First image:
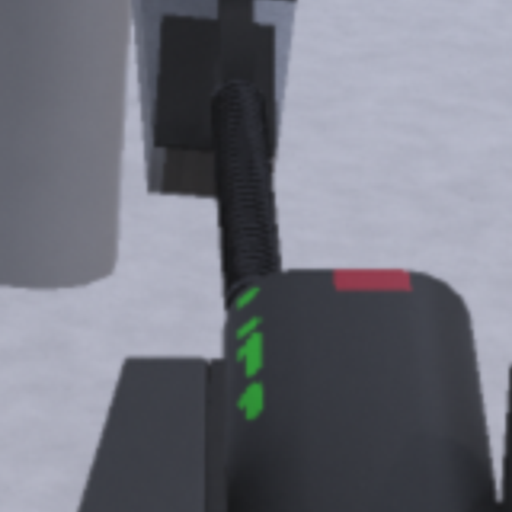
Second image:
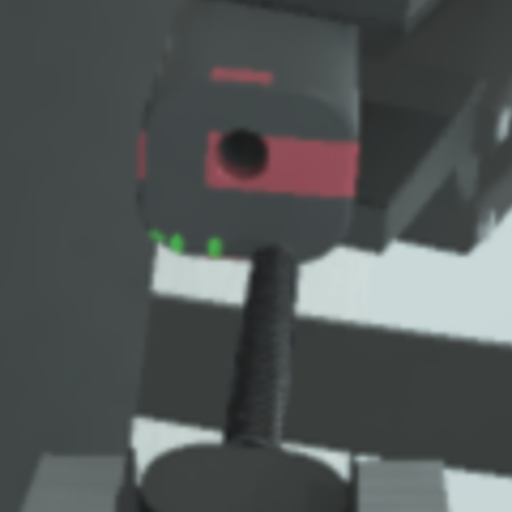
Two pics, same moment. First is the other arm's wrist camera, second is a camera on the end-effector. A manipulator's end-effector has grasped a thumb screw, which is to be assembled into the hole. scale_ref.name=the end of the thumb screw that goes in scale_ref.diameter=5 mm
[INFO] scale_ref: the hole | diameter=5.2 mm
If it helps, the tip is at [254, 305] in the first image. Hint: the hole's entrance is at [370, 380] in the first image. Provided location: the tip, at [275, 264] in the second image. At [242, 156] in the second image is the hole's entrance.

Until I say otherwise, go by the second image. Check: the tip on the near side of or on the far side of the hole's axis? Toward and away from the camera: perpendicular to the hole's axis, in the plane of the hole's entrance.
far side
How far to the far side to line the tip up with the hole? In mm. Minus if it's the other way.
-8.9
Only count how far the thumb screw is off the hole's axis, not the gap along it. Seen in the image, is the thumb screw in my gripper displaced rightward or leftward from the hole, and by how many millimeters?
Rightward, 4.4 mm
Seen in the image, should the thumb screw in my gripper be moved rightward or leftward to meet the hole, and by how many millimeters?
Leftward, 4.4 mm
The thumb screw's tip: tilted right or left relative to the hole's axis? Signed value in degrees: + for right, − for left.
1.0
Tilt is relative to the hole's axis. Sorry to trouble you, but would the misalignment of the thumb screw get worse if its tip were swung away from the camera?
No
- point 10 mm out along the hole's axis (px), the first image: [363, 306]
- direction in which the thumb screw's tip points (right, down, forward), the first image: [0.05, 0.65, -0.75]
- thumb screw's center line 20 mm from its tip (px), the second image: [260, 378]
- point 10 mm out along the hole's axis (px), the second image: [235, 199]
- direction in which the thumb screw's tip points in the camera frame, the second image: [0.03, -0.33, 0.94]
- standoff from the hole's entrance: 4.3 mm
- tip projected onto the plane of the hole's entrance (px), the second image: [277, 244]
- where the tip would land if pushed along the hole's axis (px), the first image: [255, 338]
